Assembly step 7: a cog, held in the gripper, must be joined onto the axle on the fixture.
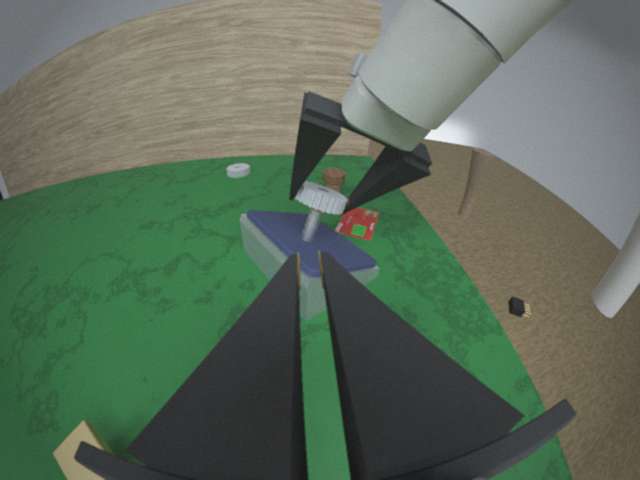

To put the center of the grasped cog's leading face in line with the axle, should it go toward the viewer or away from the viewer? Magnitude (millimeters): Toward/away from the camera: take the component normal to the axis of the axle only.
Can't tell exactly from this view: somewhere between 14.0 mm toward and 4.0 mm away. I'd look again from closer, or from another side.
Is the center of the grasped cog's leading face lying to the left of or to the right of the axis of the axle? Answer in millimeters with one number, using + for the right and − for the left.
-1.3
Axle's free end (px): [317, 209]
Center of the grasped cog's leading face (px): [318, 203]
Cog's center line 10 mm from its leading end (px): [321, 194]
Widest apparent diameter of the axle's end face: 13 px
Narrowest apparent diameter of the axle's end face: 3 px
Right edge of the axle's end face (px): [323, 212]
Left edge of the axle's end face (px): [311, 207]
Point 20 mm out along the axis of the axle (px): [324, 192]
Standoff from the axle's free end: 6.7 mm
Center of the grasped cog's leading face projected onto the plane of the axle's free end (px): [316, 209]
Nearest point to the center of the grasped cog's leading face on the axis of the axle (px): [319, 204]
